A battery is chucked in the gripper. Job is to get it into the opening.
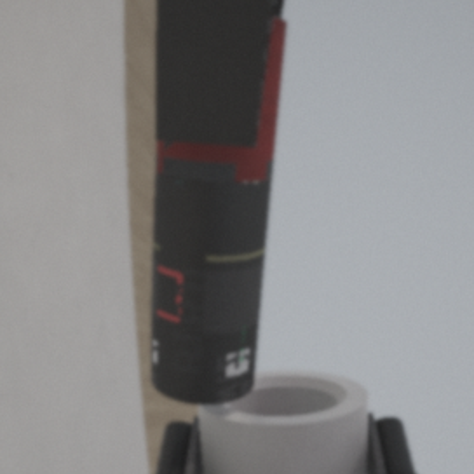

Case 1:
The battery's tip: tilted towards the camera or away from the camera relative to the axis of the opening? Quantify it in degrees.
away, 11 degrees
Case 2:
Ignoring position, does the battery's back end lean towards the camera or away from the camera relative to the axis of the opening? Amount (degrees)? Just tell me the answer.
towards, 11 degrees
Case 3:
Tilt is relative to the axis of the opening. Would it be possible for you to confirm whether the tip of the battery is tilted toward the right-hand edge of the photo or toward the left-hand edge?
It is tilted toward the left-hand edge.
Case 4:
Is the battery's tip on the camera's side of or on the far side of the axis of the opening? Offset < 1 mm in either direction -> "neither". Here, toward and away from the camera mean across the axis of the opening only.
camera's side
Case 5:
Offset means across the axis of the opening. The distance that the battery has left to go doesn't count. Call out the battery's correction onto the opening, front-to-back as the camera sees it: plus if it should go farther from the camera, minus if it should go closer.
+4.4 mm
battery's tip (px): x=202, y=380
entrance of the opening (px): x=282, y=394
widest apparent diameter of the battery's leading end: 104 px
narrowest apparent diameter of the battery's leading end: 49 px
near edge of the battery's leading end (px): x=199, y=406
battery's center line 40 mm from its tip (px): x=213, y=182
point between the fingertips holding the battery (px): x=214, y=147
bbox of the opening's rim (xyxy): [228, 378, 338, 413]
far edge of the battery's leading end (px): x=205, y=357
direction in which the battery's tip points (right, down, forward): [-0.09, 0.89, 0.44]
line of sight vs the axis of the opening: 72 degrees
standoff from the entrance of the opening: 5.1 mm
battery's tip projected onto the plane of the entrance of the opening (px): x=204, y=404
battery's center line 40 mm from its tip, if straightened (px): x=192, y=178
